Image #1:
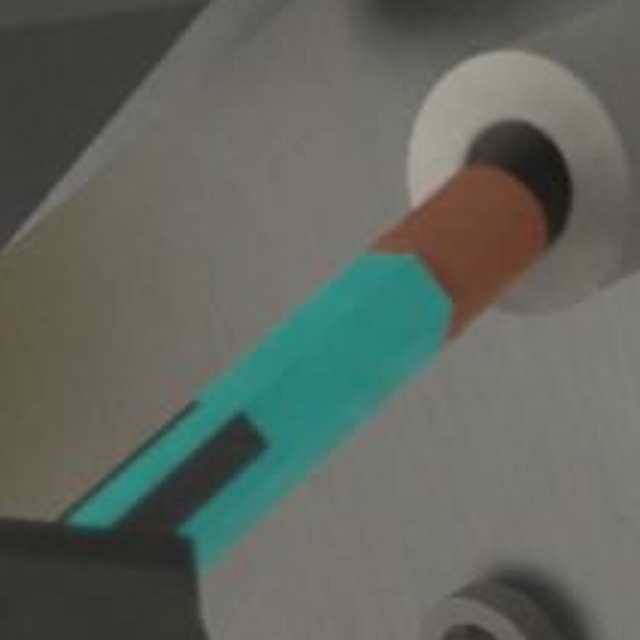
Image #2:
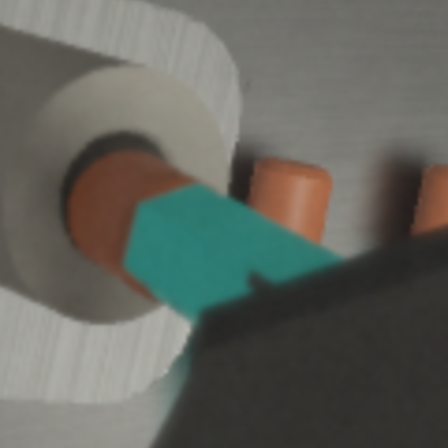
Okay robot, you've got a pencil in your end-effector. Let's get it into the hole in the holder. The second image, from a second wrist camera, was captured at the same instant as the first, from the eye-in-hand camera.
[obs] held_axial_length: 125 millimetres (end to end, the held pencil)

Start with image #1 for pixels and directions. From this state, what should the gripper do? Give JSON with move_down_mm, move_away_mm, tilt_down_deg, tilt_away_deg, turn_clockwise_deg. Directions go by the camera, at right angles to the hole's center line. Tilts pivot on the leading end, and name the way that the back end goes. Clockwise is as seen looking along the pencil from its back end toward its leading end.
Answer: {"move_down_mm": -1.4, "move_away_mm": 0.0, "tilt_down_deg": -13, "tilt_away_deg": -3, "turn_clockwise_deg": 0}

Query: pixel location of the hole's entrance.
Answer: (512, 188)

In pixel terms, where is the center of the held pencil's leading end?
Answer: (499, 214)

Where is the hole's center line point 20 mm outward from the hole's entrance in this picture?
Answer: (335, 269)

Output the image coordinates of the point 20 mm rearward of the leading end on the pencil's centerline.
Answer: (340, 357)

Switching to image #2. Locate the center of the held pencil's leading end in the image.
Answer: (122, 208)

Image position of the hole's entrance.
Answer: (121, 197)

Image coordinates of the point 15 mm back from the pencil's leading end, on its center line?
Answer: (196, 252)

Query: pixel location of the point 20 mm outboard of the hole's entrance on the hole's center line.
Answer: (278, 256)

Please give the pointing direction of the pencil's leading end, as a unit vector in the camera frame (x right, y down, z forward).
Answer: [-0.50, -0.28, 0.82]

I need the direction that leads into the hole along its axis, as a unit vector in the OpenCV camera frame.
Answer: [-0.69, -0.27, 0.67]

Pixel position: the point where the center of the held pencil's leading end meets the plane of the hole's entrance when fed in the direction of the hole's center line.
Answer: (106, 201)

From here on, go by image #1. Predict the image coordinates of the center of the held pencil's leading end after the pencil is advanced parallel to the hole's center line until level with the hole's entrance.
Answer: (519, 205)

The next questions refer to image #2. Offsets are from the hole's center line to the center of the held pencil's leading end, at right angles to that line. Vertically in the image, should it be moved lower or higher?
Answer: Higher

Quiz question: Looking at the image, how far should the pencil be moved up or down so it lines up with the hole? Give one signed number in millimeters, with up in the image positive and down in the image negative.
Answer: +1 mm
